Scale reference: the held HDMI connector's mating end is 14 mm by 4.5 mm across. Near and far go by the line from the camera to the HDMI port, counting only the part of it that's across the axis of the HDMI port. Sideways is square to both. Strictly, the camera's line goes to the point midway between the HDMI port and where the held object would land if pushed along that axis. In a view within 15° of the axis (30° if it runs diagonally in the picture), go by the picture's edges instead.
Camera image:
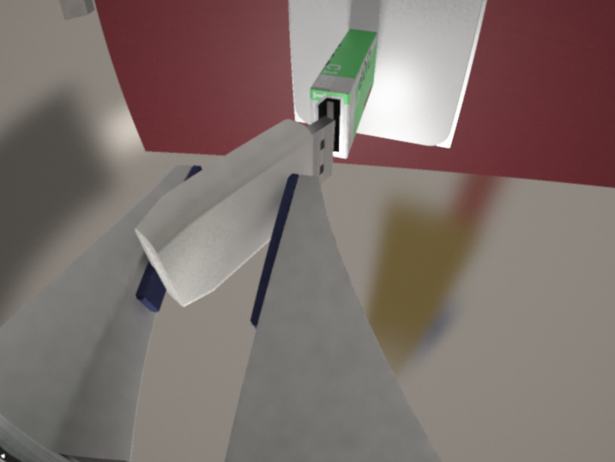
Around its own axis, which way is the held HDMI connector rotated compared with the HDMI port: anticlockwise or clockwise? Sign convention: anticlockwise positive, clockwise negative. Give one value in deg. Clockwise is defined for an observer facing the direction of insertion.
1
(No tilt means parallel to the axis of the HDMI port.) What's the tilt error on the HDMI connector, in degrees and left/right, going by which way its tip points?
22° right
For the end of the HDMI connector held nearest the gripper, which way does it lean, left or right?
left
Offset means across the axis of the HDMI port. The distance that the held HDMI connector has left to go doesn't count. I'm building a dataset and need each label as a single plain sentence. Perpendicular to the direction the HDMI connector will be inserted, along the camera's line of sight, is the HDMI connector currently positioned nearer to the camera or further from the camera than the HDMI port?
It is positioned further from the camera.
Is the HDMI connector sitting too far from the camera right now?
Yes
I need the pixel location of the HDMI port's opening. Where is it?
(329, 125)
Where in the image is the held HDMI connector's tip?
(325, 144)
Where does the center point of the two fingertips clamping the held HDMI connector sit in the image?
(246, 178)
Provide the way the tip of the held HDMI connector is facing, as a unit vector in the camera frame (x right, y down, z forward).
[0.52, -0.51, 0.69]
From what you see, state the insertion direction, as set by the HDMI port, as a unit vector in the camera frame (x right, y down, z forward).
[0.20, -0.70, 0.68]
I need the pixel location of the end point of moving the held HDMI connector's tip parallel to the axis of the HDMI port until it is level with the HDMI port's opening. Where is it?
(328, 137)
